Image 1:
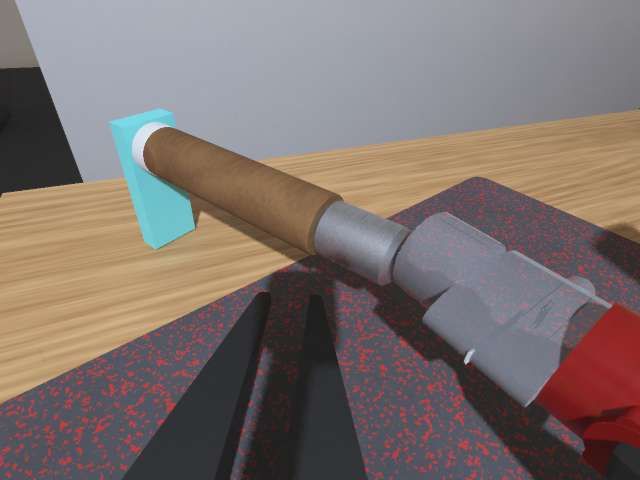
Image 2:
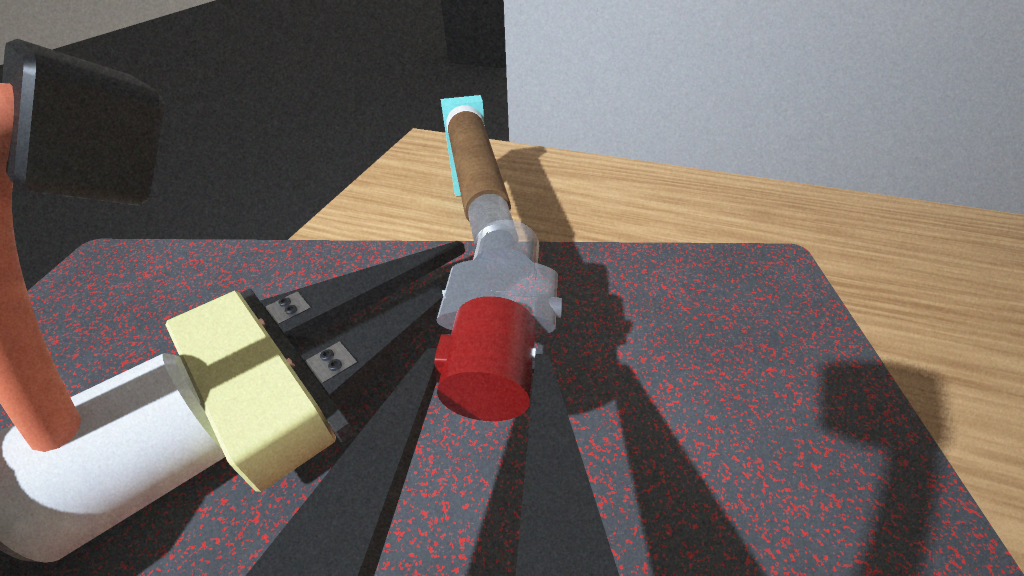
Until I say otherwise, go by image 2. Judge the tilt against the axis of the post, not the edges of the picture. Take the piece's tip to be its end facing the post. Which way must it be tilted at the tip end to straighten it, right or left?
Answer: left
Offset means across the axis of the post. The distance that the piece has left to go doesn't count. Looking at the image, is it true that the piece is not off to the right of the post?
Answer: No
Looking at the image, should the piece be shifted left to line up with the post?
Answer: Yes
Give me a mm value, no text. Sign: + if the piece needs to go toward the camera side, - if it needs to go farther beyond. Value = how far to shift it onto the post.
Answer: -3.3
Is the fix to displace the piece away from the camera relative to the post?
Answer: Yes
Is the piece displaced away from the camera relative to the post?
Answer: No
